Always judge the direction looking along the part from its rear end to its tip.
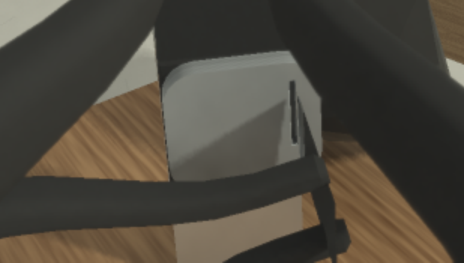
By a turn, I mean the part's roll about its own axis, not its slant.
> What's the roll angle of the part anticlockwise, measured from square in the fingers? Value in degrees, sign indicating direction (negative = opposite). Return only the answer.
-15
